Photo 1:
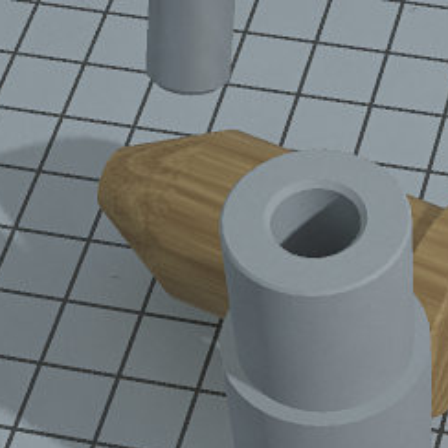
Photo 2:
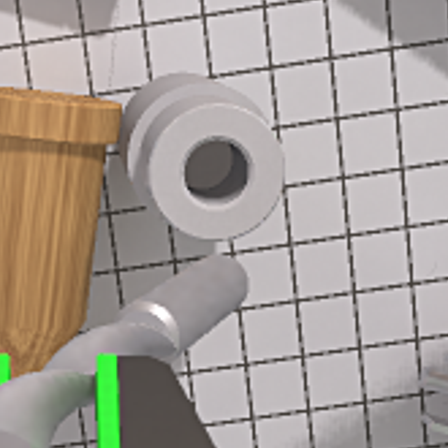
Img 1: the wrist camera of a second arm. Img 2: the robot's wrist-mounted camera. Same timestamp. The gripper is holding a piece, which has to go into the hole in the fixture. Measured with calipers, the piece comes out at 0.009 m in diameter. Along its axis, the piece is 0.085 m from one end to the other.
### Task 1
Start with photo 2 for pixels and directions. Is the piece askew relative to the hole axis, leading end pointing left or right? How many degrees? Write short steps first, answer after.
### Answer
Leading end at (220, 282)
50 mm back along its center line: (111, 361)
If it were straight, that would be at (272, 369)
The difference has a component of 158.3 px left
At about 8.83 px/mm, that's 158.3 / 8.83 = 17.9 mm
Its back end leans asin(17.9 / 50) = 21° that way, so its leading end points right
Final answer: Right, 21 deg
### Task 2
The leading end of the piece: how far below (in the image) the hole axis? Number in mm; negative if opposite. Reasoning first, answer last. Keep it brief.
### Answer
Leading end at (220, 282), hole at (216, 173)
Gap along the axis ≈ 15.8 mm
Pushed straight in, it lands at (208, 263)
Its miss has a component of 90.0 px down in the image
Scale that way ≈ 6.32 px/mm
Offset = 90.0 / 6.32 = 14.2 mm
Final answer: 14.2
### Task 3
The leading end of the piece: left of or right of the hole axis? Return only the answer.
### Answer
Left
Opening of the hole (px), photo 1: (315, 218)
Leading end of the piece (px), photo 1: (187, 80)
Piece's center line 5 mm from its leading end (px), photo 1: (189, 36)
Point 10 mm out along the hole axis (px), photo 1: (310, 157)
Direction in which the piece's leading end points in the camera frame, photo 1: [-0.11, 0.79, 0.61]
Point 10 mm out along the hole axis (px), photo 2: (224, 181)
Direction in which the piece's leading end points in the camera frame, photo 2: [0.37, -0.23, 0.90]
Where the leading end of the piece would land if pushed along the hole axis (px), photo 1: (202, 179)
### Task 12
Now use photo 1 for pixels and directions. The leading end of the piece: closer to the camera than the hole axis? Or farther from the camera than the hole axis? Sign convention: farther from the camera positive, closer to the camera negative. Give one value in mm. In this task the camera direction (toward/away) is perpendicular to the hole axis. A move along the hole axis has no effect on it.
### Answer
7.5
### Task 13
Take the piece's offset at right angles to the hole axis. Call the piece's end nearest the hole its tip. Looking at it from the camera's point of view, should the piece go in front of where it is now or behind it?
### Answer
front
